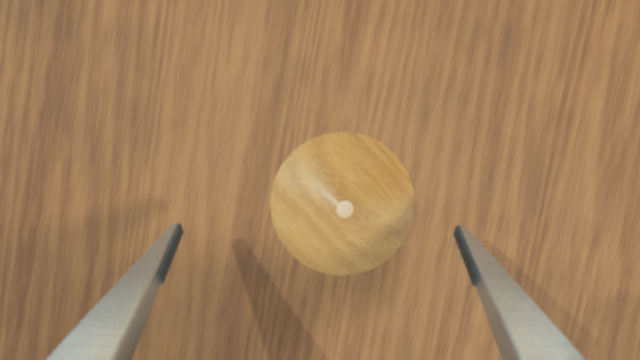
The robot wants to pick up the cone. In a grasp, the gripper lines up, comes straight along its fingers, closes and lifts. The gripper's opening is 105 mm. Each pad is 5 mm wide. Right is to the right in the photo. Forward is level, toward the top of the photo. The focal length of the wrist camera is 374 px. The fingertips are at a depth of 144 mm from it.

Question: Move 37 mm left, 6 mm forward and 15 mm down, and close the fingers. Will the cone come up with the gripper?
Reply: No.
